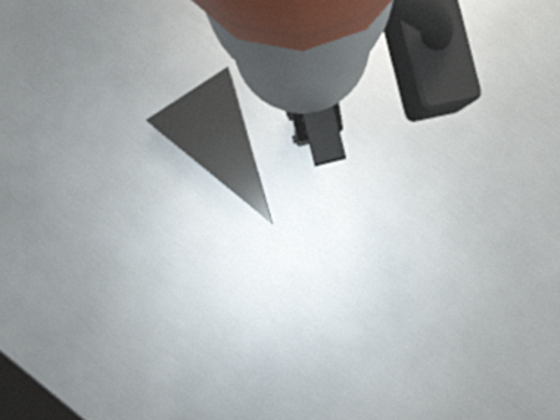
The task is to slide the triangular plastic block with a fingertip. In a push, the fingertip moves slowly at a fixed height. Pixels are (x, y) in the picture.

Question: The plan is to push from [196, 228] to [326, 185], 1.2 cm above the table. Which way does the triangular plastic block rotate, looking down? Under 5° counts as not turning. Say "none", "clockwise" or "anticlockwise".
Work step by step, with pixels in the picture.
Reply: In the picture, it goes mostly right.
The center of mass is at [217, 139].
The push's line passes below the center of mass.
Pushing right, below the center of mass, turns it counterclockwise.
Answer: anticlockwise
